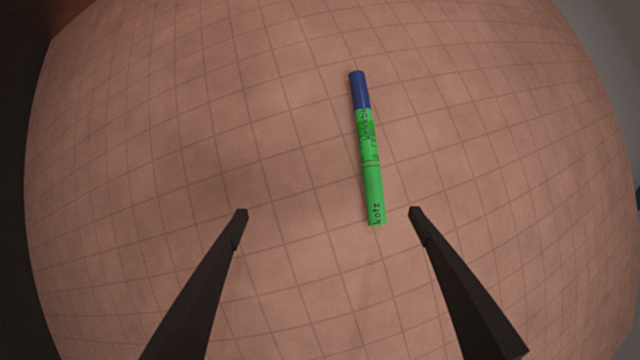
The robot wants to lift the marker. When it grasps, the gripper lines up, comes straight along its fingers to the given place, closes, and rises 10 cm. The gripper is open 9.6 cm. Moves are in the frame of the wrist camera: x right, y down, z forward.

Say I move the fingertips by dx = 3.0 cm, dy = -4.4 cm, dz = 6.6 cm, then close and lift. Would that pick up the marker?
Yes.

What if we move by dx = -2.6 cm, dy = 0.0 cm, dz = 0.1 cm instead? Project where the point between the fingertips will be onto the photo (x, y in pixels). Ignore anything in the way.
(284, 213)
